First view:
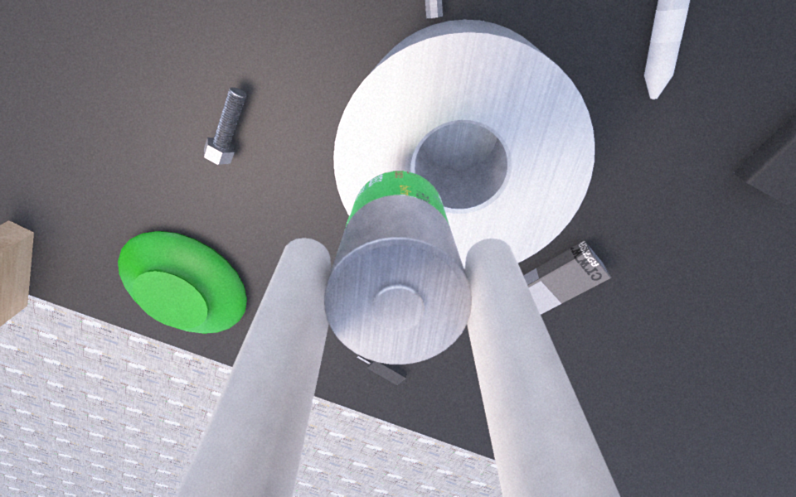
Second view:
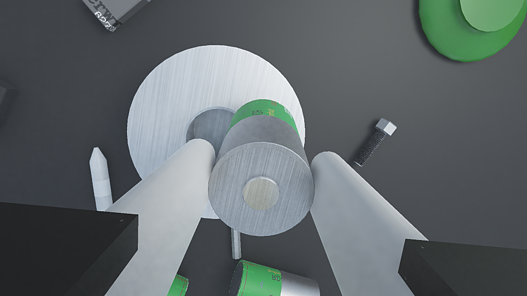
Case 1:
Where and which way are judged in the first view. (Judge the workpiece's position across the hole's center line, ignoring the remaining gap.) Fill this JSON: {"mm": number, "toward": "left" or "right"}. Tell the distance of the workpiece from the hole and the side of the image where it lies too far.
{"mm": 21.4, "toward": "left"}

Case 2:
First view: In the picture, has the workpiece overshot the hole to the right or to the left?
It has overshot to the left.

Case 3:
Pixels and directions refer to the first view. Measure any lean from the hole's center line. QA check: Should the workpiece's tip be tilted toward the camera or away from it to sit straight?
The tip should be tilted 10° toward the camera.

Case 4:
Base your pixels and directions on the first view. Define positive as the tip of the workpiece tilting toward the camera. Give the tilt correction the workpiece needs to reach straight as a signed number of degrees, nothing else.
10

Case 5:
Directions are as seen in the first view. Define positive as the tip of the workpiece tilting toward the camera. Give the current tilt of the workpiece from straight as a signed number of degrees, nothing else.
-10

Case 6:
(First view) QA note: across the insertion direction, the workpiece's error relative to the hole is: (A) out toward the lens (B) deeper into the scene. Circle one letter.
B

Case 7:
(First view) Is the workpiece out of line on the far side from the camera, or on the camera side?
On the far side from the camera, 11.0 mm.

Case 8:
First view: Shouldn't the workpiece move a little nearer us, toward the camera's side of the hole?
Yes

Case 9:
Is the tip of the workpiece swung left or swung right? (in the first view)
It's swung left.

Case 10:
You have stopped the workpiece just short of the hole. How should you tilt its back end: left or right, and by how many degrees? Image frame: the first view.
Left, 6°

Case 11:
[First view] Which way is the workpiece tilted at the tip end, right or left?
Left
